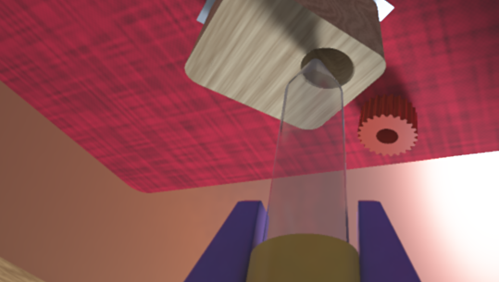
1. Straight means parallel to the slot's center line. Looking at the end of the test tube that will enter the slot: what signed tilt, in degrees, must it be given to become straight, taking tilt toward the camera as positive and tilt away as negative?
6°

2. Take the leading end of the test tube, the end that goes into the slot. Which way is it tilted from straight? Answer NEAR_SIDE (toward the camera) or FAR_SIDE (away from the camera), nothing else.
FAR_SIDE

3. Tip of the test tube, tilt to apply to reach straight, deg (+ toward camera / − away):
6°

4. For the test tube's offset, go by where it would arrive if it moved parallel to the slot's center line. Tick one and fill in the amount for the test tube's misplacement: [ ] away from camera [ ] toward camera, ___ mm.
Toward camera, 5.0 mm

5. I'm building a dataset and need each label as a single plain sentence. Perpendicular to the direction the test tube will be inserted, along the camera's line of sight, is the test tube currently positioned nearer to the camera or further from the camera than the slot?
It is positioned nearer to the camera.

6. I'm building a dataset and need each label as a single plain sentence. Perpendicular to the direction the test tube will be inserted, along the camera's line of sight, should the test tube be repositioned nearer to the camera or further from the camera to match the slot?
It should be repositioned further from the camera.

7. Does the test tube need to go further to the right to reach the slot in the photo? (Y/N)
Y
